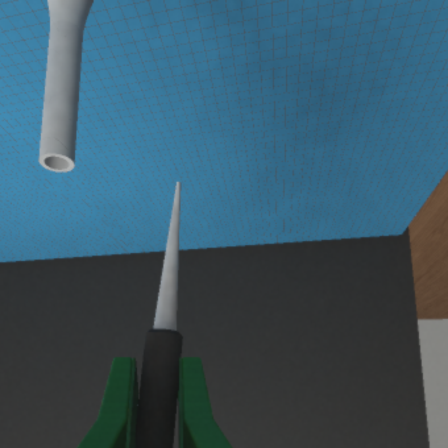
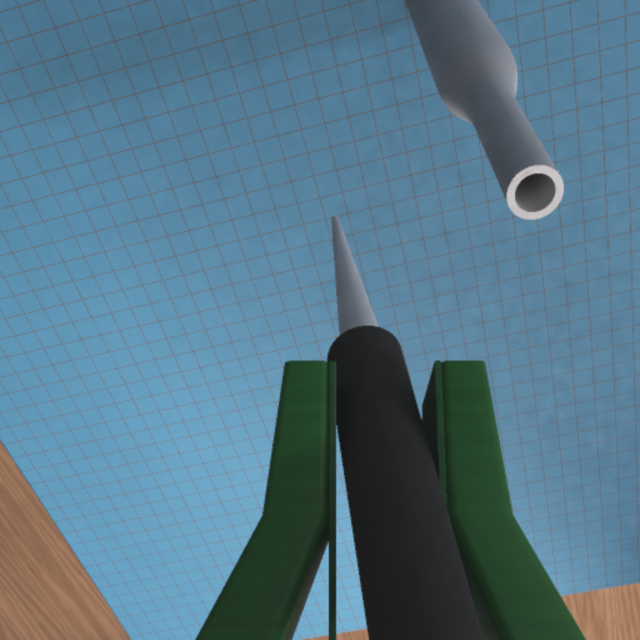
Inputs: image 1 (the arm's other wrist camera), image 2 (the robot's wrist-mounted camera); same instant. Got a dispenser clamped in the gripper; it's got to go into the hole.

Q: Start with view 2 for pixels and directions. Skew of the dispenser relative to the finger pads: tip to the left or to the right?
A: Left
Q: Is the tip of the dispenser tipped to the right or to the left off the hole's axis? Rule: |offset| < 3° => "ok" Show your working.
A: Tip at [334, 219]
50 mm back along its center line: [372, 394]
If it were straight, that would be at [341, 397]
The difference has a component of 30.1 px to the right
At about 8.36 px/mm, that's 30.1 / 8.36 = 3.6 mm
Its tail end leans asin(3.6 / 50) = 4° that way, so its tip points to the left
=> Left
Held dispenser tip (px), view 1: [178, 182]
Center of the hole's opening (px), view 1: [56, 163]
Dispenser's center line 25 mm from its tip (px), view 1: [170, 270]
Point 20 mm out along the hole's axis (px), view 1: [51, 230]
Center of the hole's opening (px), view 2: [535, 192]
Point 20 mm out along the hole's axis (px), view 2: [561, 245]
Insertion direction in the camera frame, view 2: [-0.01, -0.64, 0.77]
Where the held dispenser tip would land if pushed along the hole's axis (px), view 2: [334, 203]
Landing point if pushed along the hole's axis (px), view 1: [179, 162]
